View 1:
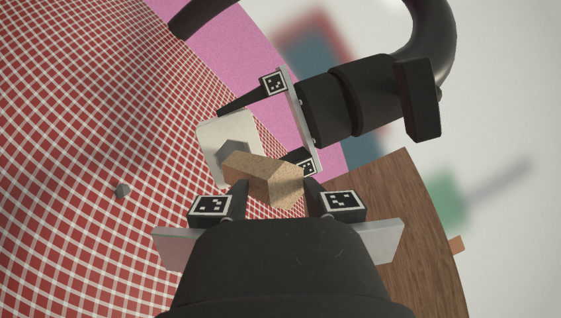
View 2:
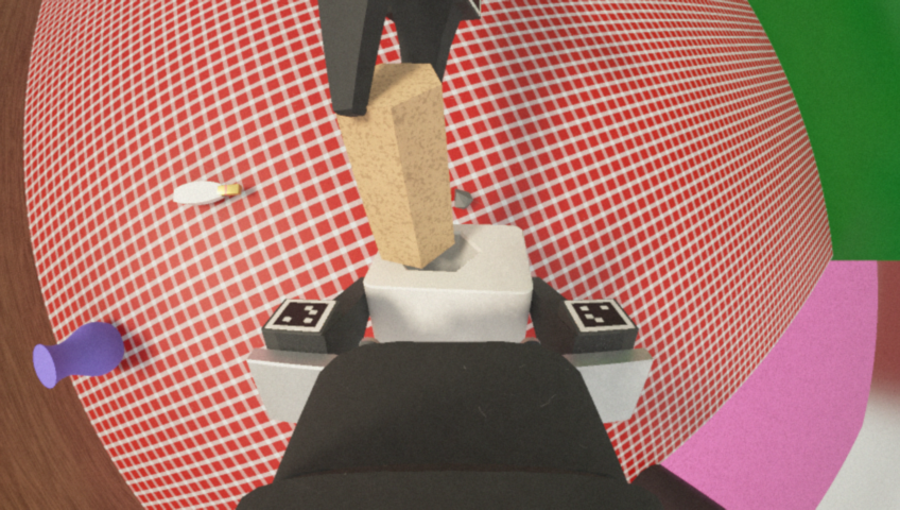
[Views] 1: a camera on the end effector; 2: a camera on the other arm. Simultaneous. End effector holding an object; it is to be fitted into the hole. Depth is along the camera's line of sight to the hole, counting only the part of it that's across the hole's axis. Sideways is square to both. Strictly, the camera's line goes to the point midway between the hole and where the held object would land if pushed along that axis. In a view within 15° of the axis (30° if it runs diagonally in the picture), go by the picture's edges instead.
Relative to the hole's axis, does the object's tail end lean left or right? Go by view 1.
right
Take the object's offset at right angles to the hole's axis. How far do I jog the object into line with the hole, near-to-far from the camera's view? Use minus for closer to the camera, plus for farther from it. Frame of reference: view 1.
-8.0 mm
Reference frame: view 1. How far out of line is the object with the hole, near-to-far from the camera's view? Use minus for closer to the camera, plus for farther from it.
+8.0 mm
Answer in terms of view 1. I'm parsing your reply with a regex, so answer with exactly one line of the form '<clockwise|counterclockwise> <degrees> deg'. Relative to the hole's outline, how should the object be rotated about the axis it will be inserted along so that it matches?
counterclockwise 12.7 deg
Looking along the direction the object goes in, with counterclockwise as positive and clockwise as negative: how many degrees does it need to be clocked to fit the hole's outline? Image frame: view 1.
12.7°
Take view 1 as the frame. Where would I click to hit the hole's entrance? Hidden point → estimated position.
(233, 158)
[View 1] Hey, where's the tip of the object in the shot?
(238, 168)
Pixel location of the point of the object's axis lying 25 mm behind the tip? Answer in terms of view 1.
(254, 174)
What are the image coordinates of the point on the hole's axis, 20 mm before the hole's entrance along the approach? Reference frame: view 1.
(237, 165)
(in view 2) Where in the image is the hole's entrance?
(436, 248)
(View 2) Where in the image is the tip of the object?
(414, 235)
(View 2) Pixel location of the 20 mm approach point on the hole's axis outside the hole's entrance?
(434, 200)
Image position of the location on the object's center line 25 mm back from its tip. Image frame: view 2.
(404, 185)
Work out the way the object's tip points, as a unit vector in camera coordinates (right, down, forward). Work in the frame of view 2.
[0.06, 0.62, 0.79]
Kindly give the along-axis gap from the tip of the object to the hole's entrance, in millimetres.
5.4
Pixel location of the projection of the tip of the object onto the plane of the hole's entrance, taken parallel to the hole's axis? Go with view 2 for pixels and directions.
(415, 248)
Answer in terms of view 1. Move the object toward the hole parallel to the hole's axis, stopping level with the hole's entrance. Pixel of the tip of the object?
(237, 166)
